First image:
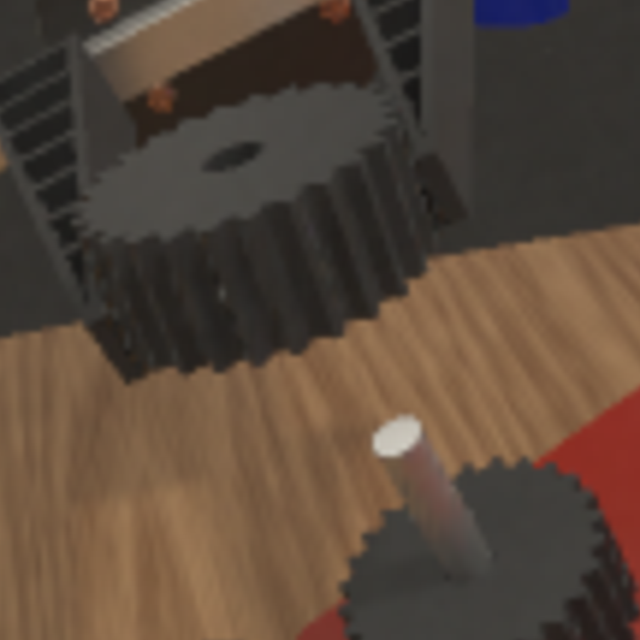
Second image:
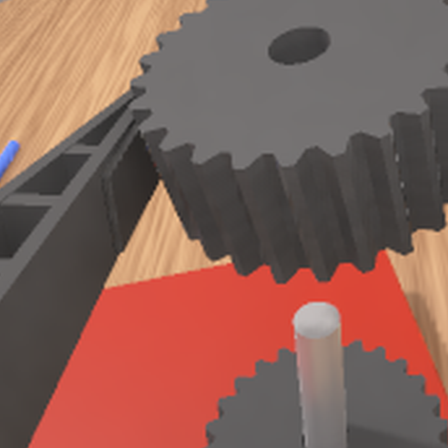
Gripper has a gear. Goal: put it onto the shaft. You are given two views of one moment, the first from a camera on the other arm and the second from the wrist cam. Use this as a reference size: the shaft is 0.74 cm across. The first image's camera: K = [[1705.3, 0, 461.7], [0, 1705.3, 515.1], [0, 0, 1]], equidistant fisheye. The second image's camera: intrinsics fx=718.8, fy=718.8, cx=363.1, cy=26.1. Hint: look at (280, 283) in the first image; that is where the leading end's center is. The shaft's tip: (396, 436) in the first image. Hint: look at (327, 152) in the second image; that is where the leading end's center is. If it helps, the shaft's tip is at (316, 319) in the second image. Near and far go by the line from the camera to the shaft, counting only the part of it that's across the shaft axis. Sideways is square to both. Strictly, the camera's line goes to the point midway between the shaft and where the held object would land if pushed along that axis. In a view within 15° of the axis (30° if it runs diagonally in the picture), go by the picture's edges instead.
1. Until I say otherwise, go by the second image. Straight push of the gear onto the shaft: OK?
No. Swing the gear's rear end 9 degrees right and 8 degrees away from the camera, pivoting on its leading end. Move the gear 3.3 mm left. Then guide it straight on.
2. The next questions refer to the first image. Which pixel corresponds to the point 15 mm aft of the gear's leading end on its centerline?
(242, 181)
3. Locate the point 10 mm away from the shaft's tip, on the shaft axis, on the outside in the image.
(368, 386)
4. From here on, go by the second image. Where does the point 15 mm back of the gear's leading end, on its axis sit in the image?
(305, 66)
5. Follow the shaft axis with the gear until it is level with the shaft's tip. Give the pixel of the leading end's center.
(337, 318)
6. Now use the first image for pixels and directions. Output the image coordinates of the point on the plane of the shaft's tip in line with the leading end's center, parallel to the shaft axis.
(375, 447)
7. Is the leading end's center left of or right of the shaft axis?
left
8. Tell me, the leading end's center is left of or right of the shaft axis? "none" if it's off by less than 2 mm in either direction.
left
